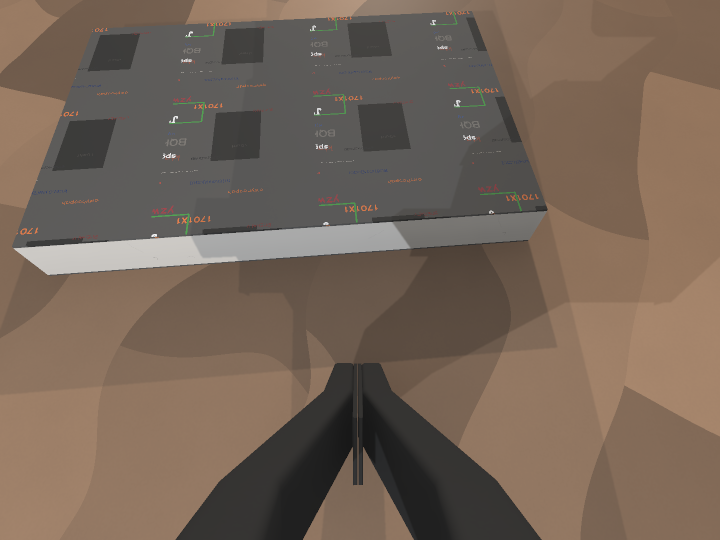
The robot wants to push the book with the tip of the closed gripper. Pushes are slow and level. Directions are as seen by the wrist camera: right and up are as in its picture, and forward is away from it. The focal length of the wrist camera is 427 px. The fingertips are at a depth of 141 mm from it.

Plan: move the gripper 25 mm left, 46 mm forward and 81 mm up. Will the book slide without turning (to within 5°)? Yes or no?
Yes

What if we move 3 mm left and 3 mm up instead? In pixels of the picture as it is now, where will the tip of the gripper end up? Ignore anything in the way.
(348, 378)

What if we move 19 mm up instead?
(357, 332)

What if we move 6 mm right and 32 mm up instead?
(377, 291)

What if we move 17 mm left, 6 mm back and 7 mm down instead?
(303, 415)
